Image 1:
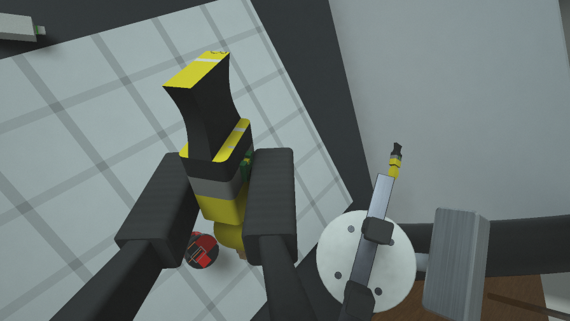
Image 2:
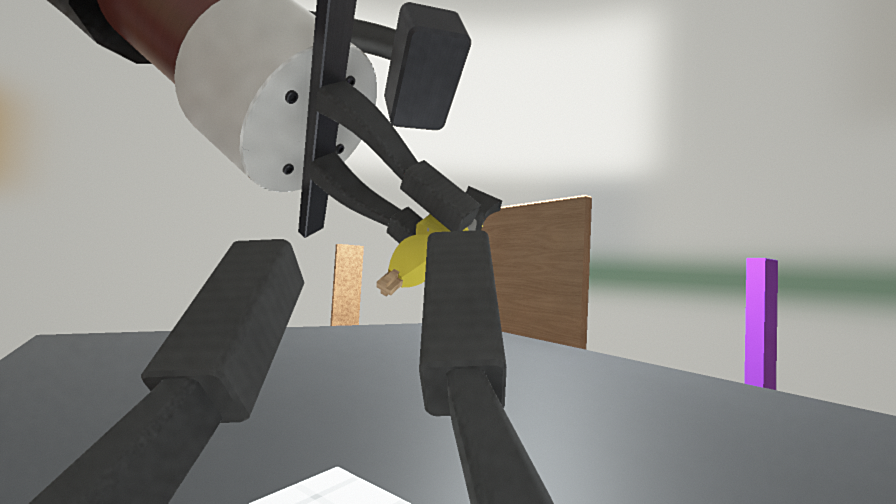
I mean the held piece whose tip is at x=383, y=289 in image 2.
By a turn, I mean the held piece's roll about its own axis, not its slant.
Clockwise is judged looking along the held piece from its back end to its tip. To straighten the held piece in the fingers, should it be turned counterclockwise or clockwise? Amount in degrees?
counterclockwise, 14°
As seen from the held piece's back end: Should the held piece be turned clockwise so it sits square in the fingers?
no
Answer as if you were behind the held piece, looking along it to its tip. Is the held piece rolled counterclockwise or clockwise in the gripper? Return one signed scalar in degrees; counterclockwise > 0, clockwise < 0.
-14
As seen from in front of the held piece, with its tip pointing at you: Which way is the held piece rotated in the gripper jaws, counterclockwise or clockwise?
counterclockwise
